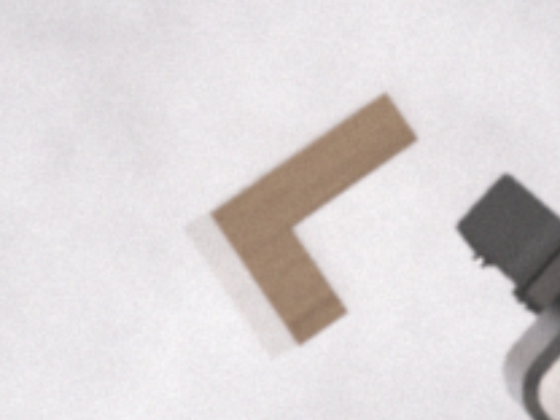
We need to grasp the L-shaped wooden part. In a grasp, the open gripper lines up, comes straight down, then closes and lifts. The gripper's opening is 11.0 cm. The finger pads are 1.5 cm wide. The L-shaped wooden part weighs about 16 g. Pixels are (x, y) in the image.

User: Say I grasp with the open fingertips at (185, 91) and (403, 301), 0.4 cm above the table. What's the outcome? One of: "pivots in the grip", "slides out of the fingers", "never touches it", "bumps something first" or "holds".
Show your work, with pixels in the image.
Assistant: Way in: clear.
The fingers overlap it by 0.7 cm from their tips.
Width at the pads: 2.4 cm
Once gripped, the pads press on it head-on.
Weight: about 16 g
Center of mass: (308, 211), 0.9 cm horizontally from the middle of where it's gripped
The pads can hold that.
Answer: holds
